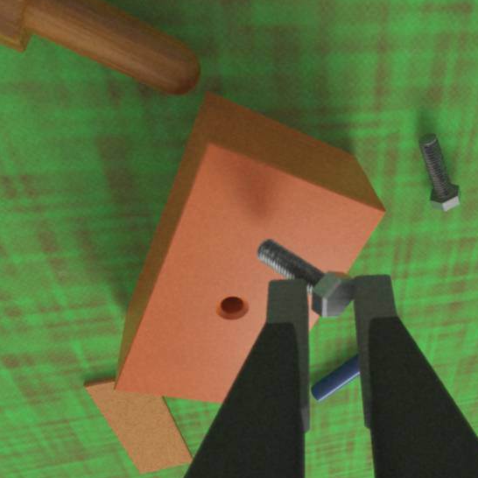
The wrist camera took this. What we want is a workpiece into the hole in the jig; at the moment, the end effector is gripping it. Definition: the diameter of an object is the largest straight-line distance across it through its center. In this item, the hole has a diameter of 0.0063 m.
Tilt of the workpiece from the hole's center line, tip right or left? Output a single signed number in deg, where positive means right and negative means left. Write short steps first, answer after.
Tip at (266, 249)
20 mm back along its center line: (324, 288)
If it were straight, that would be at (276, 305)
The difference has a component of 51.0 px right
At about 4.72 px/mm, that's 51.0 / 4.72 = 10.8 mm
Its tail end leans asin(10.8 / 20) = 33° that way, so its tip points left
=> -33
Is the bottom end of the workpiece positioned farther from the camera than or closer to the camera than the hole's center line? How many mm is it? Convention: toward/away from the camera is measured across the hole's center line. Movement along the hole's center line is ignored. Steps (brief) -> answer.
Tip at (266, 249), hole at (232, 308)
Gap along the axis ≈ 6.0 mm
Pushed straight in, it lands at (263, 235)
Its miss has a component of 68.4 px closer to the camera
Scale that way ≈ 3.03 px/mm
Offset = 68.4 / 3.03 = 22.6 mm
=> 22.6 mm closer
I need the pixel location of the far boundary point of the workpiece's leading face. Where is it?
(266, 259)
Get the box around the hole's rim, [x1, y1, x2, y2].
[220, 299, 244, 316]
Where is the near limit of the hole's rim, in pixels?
(231, 299)
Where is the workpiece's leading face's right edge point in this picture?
(275, 244)
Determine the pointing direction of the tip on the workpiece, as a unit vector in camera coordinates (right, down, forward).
[-0.72, -0.46, 0.51]
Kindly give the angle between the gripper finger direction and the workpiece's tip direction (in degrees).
43
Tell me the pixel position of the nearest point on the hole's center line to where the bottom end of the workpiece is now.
(233, 323)
